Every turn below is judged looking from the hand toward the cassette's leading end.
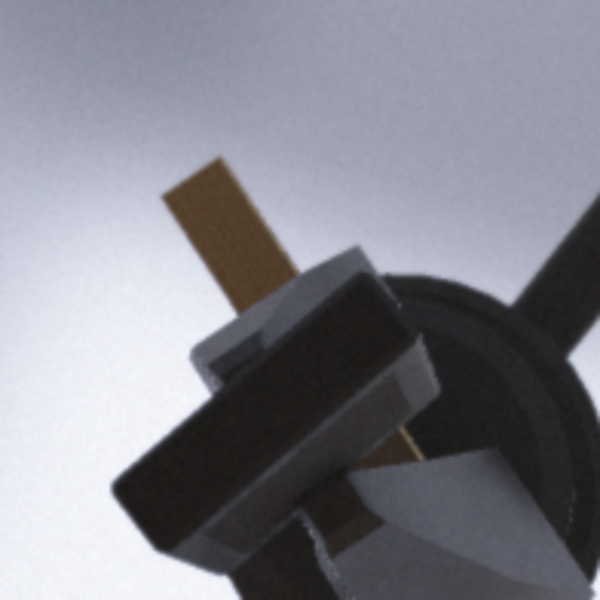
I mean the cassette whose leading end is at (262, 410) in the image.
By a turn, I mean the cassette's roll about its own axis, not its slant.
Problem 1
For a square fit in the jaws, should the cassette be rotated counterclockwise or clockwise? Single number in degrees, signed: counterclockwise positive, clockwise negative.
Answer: 7
